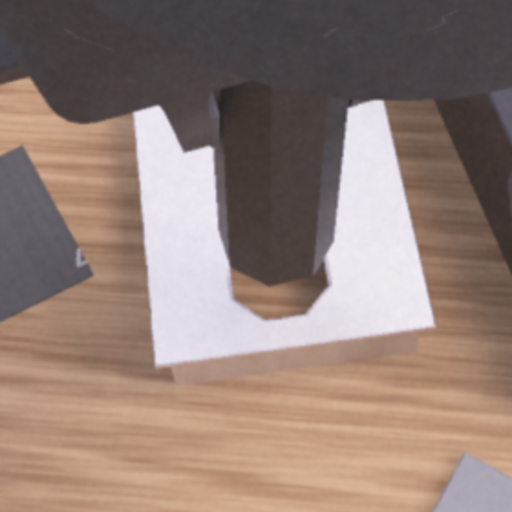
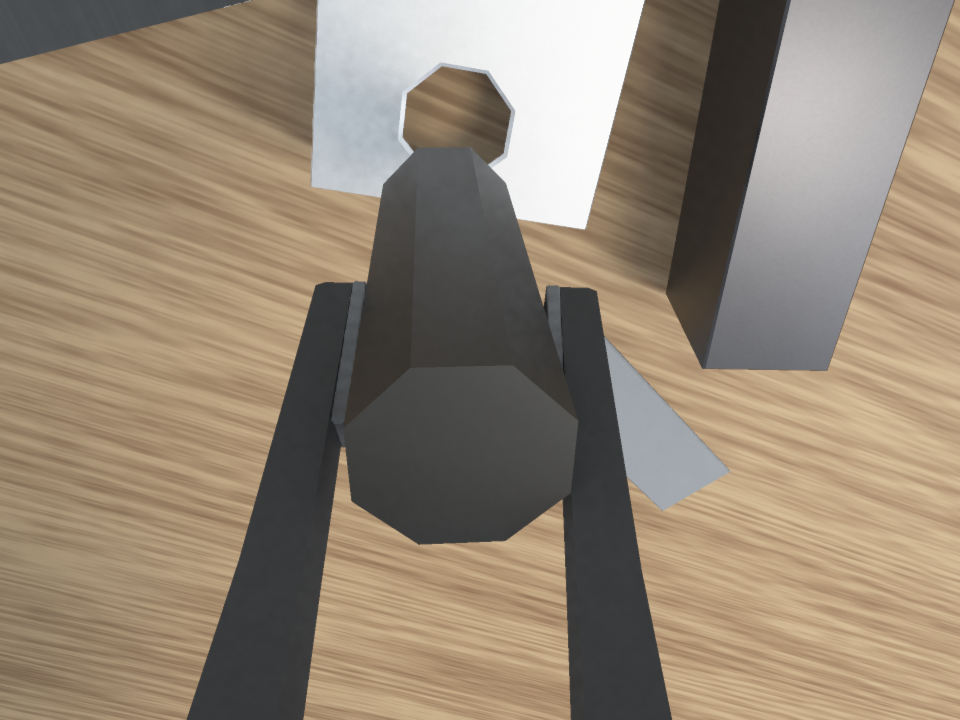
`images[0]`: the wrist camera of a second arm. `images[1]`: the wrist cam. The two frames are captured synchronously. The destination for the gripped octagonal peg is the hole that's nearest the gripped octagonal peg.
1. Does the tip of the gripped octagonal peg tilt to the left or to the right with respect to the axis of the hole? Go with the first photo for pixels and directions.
left
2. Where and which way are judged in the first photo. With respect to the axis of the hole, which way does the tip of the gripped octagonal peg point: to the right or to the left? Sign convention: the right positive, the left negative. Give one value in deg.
-3.3
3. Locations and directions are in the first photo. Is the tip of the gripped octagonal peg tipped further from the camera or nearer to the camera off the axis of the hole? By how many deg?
1.5 degrees nearer
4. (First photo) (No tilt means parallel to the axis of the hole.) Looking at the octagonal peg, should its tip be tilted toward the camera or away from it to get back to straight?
away
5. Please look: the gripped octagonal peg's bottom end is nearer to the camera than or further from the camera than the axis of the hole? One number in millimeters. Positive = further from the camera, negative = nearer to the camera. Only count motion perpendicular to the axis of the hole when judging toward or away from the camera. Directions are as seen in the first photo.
-9
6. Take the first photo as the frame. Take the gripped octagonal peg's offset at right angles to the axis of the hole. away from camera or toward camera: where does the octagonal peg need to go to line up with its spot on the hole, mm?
away from camera, 9 mm
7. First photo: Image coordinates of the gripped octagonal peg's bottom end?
[276, 236]
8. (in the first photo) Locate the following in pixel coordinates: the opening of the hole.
[278, 272]
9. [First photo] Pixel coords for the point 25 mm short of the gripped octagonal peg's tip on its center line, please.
[277, 176]
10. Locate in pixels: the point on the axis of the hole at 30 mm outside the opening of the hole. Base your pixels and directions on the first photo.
[273, 216]
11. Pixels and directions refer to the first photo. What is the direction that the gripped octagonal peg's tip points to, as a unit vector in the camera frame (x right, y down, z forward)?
[-0.02, 0.52, 0.85]
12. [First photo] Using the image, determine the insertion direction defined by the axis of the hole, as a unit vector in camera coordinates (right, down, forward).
[0.03, 0.50, 0.87]
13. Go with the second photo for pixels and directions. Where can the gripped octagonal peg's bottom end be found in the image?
[445, 208]
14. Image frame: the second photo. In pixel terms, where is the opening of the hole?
[456, 125]
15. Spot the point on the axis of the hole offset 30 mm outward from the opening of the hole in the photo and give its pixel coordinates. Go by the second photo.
[452, 161]
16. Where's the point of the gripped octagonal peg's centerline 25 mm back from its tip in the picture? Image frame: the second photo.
[448, 254]
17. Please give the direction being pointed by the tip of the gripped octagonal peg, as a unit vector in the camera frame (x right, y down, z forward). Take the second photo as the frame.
[-0.07, -0.52, 0.85]
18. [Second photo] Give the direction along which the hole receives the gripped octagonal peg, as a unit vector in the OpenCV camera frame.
[-0.01, -0.54, 0.84]
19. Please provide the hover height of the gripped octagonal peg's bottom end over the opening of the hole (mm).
35
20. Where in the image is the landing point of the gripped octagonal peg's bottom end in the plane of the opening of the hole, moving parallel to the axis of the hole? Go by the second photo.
[450, 158]
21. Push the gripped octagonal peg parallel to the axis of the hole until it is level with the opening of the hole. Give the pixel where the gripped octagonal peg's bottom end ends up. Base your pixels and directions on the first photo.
[281, 301]
